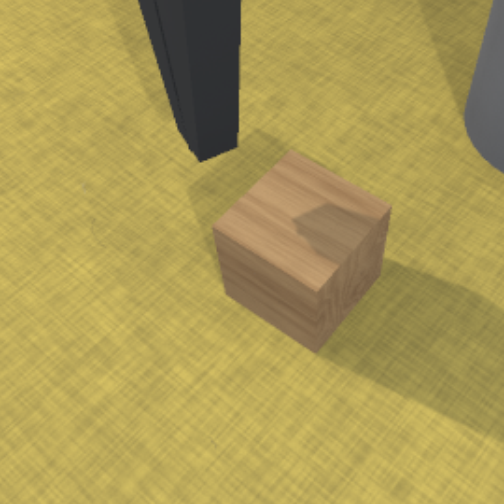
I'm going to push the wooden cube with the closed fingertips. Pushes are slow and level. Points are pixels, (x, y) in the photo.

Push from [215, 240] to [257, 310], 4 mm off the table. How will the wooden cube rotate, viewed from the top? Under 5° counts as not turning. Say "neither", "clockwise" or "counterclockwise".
counterclockwise

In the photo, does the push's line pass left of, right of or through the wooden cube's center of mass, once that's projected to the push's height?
Left of it

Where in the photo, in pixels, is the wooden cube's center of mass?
[303, 252]

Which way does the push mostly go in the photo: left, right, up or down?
down
